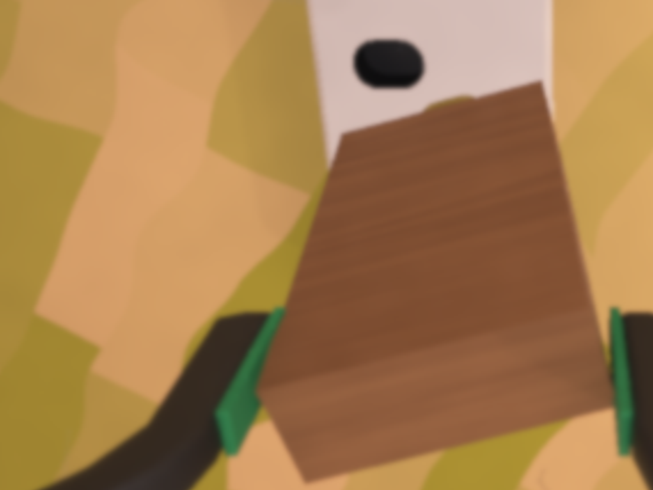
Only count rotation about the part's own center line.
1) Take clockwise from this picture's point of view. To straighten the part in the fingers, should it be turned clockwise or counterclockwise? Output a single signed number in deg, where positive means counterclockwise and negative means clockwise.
-14
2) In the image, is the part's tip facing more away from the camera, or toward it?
away
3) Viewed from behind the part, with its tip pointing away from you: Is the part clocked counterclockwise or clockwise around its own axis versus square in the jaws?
counterclockwise
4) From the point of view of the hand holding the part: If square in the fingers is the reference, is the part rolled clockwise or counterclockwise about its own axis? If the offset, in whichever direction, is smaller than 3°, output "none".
counterclockwise
